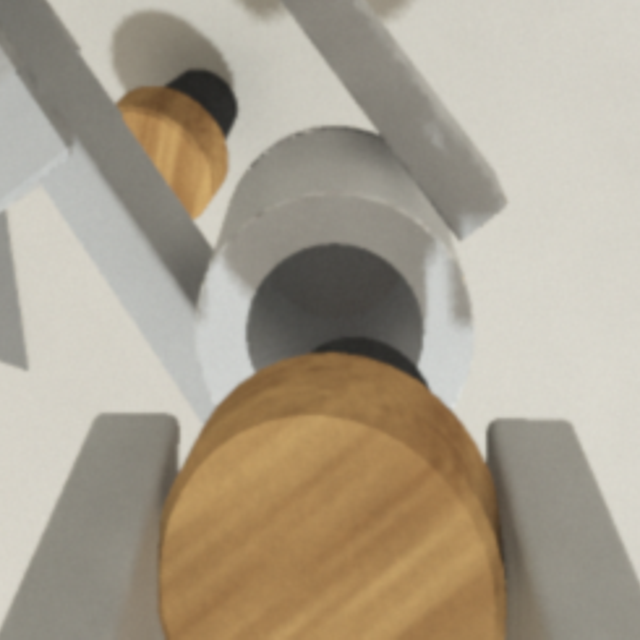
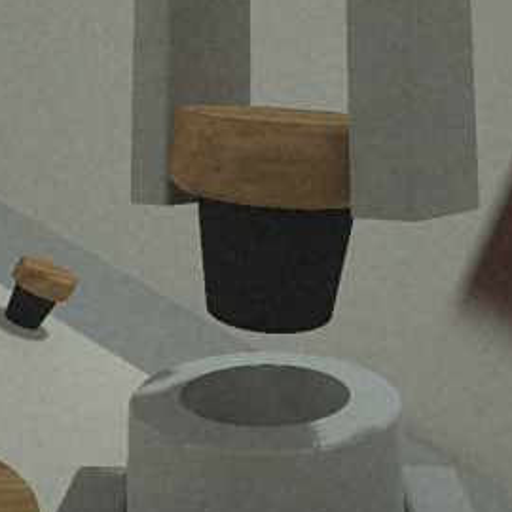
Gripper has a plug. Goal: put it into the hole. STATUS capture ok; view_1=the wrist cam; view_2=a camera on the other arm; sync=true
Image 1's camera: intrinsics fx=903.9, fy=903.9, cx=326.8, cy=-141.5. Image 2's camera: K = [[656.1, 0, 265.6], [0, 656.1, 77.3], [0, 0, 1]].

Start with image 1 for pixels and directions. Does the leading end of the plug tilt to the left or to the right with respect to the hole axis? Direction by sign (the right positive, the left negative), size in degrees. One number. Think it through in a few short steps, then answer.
Leading end at (359, 417)
20 mm back along its center line: (337, 526)
If it were straight, that would be at (364, 540)
The difference has a component of 27.5 px to the left
At about 10.23 px/mm, that's 27.5 / 10.23 = 2.7 mm
Its rear end leans asin(2.7 / 20) = 8° that way, so its leading end points to the right
Answer: 8
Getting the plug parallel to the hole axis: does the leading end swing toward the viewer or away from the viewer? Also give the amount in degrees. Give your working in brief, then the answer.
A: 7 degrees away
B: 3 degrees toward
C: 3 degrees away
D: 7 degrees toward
Leading end at (359, 417)
20 mm back along its center line: (337, 526)
If it were straight, that would be at (364, 540)
The difference has a component of 12.3 px toward the viewer
At about 10.36 px/mm, that's 12.3 / 10.36 = 1.2 mm
Its rear end leans asin(1.2 / 20) = 3° that way, so its leading end points away from the viewer
Answer: B
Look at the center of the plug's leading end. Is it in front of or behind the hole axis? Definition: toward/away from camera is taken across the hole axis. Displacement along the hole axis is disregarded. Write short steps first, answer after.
Image 1: leading end at (359, 417), hole at (334, 333)
Image 2: leading end at (269, 308), hole at (265, 391)
Let g be the gap along the axis, d the offset away from image 1's camera, and s the offset to the right in image 1
s ≈ 2.9 mm
In image 1 it looks 8.9 mm out along the axis: 0.45 g + 0.89 d - 0.02 s = 8.9
In image 2 it looks 11.2 mm out along the axis: 0.94 g + 0.26 d + 0.2 s = 11.2
Solving: g = 9.9 mm, d = 5.1 mm
Answer: behind
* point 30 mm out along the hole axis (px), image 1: (333, 489)
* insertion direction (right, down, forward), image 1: [0.01, 0.02, 1.00]
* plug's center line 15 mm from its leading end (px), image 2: (276, 207)
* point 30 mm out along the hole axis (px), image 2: (263, 171)
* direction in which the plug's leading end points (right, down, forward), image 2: [-0.07, 1.00, 0.02]
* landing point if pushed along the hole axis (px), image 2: (269, 377)
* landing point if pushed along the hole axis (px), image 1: (357, 372)
